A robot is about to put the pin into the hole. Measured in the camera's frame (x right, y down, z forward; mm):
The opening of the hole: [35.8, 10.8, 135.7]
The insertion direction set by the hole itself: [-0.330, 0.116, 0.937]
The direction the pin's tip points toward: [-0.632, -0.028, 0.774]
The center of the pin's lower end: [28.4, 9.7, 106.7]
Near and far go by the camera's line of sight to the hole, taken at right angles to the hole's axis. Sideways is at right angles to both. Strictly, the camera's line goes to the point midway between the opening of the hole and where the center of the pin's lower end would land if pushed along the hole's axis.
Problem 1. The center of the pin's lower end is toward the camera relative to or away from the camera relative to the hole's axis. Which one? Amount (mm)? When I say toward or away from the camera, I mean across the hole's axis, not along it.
toward, 16.6 mm

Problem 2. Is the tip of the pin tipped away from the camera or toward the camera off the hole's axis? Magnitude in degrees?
toward, 20°

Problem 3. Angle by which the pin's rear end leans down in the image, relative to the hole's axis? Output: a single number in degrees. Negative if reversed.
8

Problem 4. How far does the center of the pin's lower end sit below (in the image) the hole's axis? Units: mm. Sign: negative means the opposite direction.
1.3
